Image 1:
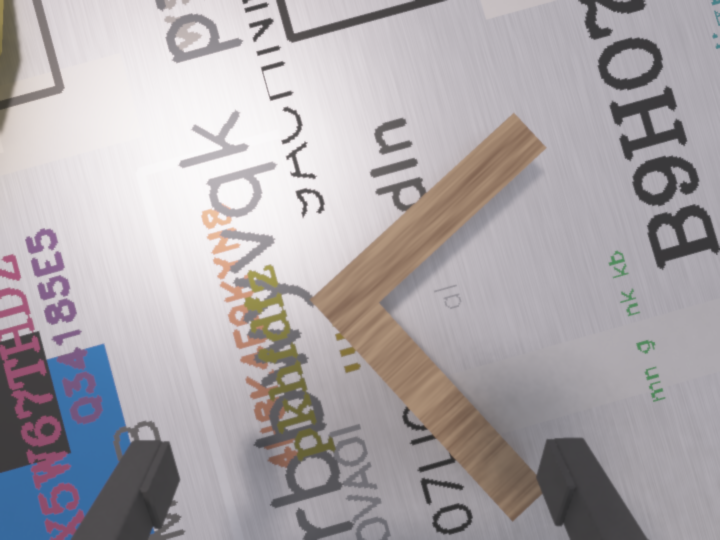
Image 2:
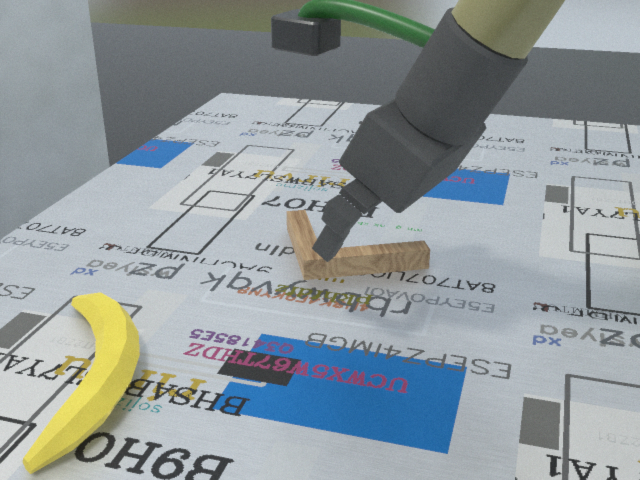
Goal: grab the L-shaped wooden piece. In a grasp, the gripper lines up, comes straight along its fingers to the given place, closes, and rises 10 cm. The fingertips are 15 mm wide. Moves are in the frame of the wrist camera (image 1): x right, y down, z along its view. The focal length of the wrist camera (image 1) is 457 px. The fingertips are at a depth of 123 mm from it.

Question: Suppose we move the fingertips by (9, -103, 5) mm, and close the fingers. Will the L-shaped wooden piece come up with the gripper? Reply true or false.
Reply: false
